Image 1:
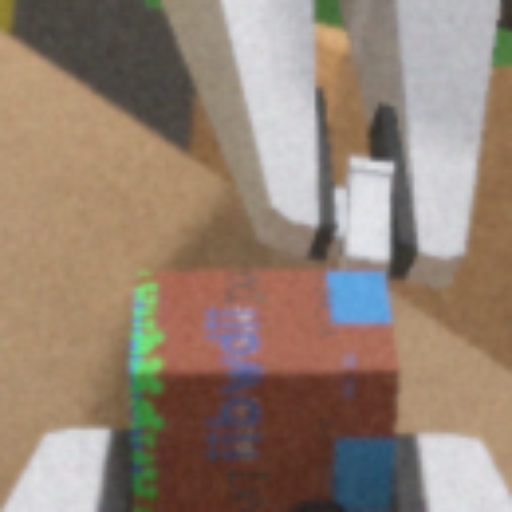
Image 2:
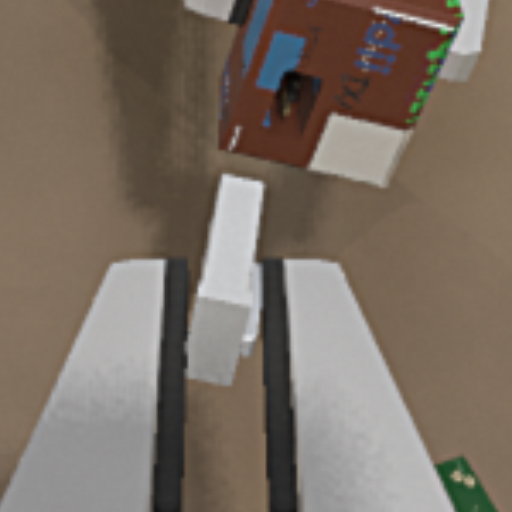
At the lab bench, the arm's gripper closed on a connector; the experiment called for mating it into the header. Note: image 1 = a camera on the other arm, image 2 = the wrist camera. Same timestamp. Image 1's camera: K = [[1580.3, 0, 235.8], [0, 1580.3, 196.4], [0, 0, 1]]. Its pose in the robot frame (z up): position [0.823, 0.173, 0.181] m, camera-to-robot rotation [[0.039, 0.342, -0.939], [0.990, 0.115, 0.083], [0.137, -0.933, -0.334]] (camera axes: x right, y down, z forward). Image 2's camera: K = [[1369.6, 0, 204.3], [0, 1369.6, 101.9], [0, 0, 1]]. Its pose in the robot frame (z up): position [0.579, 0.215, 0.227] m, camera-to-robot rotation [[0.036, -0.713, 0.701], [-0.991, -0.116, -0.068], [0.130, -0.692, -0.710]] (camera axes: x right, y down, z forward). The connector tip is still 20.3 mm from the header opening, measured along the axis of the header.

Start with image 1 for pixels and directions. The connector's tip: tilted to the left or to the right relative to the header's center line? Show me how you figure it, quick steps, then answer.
Tip at (361, 294)
10 mm back along its center line: (363, 244)
If it were straight, that would be at (354, 243)
The difference has a component of 9.7 px to the right
At about 9.11 px/mm, that's 9.7 / 9.11 = 1.1 mm
Its rear end leans asin(1.1 / 10) = 6° that way, so its tip points to the left
Answer: Left
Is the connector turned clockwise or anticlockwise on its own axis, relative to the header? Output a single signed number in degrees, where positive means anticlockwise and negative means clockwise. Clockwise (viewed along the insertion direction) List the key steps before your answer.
Across its tip, its midline runs from (340, 290) to (382, 297)
Matched to the header, that would run from (339, 292) to (383, 295)
So it's rolled about 6° anticlockwise
Answer: 6
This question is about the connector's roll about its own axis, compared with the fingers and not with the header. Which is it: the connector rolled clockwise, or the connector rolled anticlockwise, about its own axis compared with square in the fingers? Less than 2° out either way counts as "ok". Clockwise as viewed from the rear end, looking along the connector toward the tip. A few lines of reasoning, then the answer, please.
Across its tip, its midline runs from (340, 290) to (382, 297)
Square in the fingers, that would run from (340, 287) to (381, 300)
So it's rolled about 10° clockwise
Answer: Clockwise
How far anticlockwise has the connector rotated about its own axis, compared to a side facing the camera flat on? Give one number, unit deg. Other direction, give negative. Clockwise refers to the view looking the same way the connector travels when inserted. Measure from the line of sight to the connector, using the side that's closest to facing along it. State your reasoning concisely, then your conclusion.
Across its tip, its midline runs from (340, 290) to (382, 297)
Square to the camera, that would run from (339, 292) to (383, 295)
So it's rolled about 6° anticlockwise
Answer: 6
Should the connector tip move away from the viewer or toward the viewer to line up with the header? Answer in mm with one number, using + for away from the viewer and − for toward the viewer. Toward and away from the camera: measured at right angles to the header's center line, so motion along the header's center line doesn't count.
-1.7
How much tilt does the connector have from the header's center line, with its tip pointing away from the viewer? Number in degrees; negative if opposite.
-1
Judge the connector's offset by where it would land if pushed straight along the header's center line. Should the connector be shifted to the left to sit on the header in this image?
Yes
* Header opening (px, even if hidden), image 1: (306, 408)
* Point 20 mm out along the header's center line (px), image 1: (296, 289)
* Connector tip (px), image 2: (235, 210)
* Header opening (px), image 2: (292, 106)
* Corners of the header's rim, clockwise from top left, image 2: (284, 69), (325, 79), (299, 141), (260, 132)
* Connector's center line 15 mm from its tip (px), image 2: (220, 307)
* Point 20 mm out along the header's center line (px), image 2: (300, 216)
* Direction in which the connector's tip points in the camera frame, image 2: [0.12, -0.56, 0.82]
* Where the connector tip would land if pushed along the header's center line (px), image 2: (234, 98)
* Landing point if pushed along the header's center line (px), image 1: (379, 415)
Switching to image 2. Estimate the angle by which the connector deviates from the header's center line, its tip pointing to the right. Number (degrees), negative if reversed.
6
